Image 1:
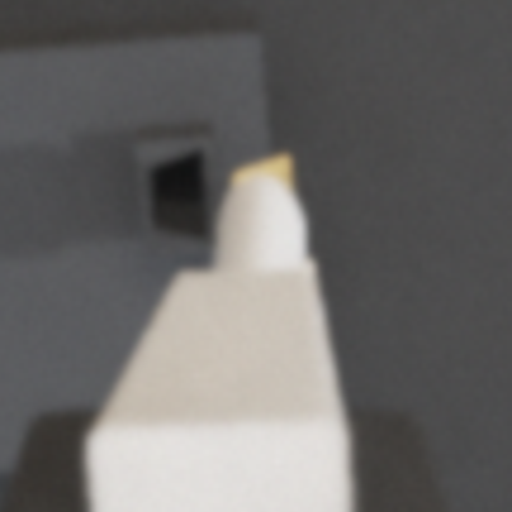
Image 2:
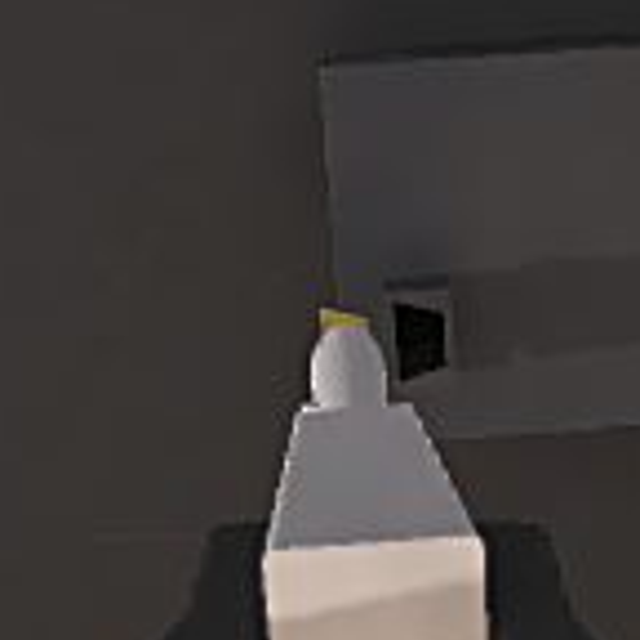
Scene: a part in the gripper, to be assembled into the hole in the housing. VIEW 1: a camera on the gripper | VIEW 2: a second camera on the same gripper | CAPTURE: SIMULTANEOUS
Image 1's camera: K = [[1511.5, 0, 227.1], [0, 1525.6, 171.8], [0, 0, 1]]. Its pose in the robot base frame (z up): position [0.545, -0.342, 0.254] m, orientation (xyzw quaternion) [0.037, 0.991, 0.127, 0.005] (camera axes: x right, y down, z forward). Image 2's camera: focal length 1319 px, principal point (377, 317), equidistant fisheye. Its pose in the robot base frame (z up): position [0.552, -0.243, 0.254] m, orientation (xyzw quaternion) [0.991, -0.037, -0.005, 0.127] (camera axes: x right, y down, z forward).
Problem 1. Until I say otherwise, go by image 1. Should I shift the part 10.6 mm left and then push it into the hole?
No. Tilt the part's rear end 3° right, pivoting on its tip. Then make that move, and slide it straight in.
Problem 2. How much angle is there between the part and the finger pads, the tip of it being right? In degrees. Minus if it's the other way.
+3
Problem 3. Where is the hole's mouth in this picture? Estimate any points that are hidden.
(178, 197)
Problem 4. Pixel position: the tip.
(265, 201)
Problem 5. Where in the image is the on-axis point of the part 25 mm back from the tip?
(258, 266)
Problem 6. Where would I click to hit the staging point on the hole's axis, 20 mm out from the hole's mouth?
(172, 246)
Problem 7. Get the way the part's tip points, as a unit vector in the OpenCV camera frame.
[0.05, -0.25, 0.97]
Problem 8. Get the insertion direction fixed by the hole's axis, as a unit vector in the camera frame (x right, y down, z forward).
[0.00, -0.25, 0.97]
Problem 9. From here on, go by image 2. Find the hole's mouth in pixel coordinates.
(420, 341)
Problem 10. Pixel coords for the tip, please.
(344, 345)
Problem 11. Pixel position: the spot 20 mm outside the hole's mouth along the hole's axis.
(425, 384)
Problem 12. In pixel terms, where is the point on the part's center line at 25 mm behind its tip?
(351, 402)
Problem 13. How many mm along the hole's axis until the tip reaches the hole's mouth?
2.2 mm
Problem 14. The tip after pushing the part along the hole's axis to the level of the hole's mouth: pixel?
(345, 341)
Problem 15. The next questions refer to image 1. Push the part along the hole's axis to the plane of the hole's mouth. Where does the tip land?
(264, 197)
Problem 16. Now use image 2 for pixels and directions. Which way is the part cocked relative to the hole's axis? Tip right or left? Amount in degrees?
3° left
